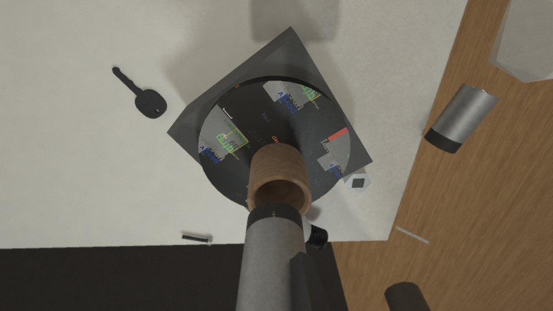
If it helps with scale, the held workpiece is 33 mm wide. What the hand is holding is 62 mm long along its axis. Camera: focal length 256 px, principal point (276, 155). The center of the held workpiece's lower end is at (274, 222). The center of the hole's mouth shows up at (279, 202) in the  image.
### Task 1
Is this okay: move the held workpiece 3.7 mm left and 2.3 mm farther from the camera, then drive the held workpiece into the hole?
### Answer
Not yet. That move goes the wrong way. Shift the held workpiece 3.7 mm right and 2.3 mm farther from the camera. Then push it straight in.
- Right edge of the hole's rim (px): (305, 201)
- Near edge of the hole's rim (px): (278, 181)
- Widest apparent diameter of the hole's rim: 52 px
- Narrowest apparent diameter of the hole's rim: 39 px
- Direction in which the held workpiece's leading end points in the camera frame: [0.00, -0.51, 0.86]
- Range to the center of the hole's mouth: 17.6 cm
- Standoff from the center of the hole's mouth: 20.0 mm
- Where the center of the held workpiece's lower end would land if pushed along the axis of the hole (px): (274, 199)
